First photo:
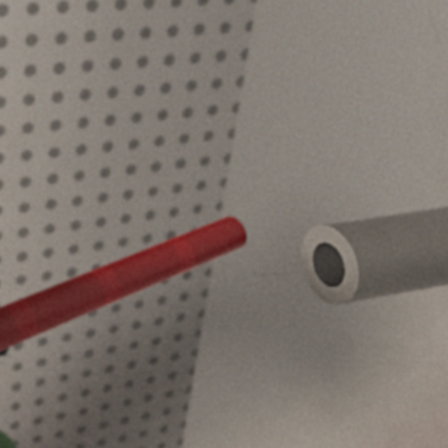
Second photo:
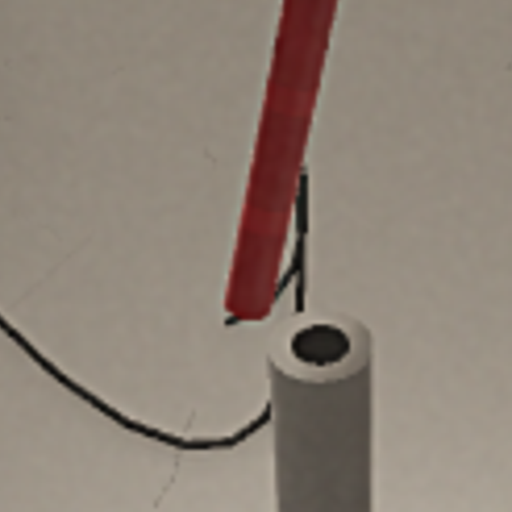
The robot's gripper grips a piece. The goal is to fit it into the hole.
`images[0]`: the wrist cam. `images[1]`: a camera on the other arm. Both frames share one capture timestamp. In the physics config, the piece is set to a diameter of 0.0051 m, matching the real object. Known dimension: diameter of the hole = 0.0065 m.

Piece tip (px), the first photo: (233, 232)
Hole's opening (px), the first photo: (328, 264)
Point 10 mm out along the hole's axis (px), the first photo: (269, 274)
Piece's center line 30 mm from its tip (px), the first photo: (73, 298)
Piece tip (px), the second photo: (247, 306)
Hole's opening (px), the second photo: (320, 344)
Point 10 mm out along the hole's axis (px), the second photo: (318, 275)
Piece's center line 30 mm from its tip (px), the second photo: (300, 47)
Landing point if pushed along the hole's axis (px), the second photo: (251, 378)
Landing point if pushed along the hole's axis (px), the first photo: (291, 223)

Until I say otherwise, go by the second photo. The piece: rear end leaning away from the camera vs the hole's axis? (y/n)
Yes

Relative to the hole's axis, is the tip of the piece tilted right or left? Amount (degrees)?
Left, 12°

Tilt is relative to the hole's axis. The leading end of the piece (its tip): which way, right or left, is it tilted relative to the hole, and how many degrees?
Left, 12°

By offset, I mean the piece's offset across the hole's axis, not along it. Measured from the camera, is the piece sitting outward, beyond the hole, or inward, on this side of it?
Inward

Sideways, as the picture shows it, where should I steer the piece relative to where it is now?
Further right
